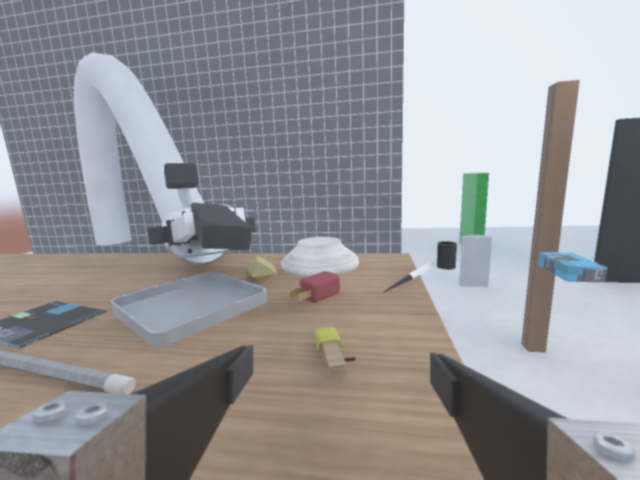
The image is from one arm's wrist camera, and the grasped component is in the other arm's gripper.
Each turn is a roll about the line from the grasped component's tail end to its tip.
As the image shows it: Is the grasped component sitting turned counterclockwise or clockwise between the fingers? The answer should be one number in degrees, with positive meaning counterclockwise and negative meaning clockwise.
-11

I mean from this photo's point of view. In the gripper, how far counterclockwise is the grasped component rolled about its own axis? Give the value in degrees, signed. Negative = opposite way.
-11
